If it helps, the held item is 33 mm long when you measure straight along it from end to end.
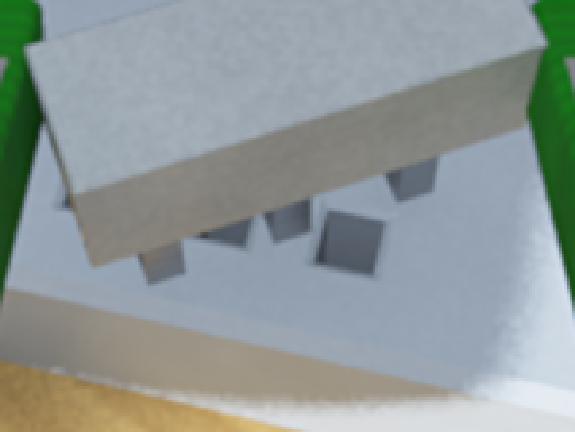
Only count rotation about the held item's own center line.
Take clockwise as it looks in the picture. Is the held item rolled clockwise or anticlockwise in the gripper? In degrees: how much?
anticlockwise, 20°
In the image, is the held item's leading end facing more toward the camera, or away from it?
away
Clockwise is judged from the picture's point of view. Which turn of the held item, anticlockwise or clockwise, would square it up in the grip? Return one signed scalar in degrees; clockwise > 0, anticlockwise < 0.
20
